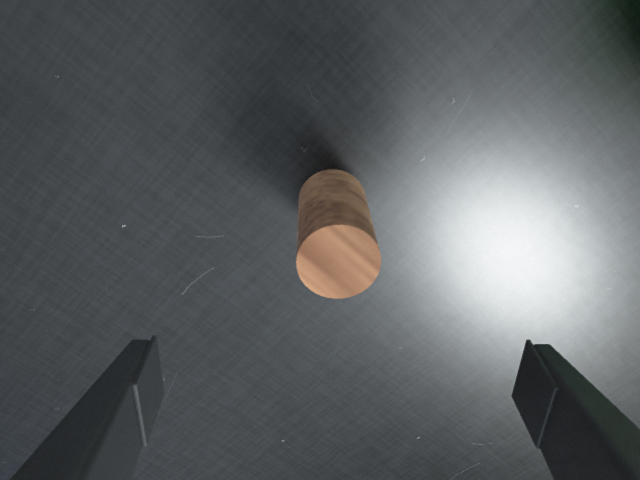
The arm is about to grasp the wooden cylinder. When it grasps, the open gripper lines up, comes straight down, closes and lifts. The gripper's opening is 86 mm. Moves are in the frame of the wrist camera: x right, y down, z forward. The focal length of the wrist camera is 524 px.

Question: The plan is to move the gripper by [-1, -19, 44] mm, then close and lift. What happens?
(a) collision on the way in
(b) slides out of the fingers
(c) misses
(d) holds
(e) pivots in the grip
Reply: b

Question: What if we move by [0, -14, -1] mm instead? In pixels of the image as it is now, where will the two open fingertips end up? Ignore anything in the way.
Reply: [159, 307] and [520, 312]

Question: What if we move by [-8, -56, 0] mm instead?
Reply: [126, 127] and [485, 136]
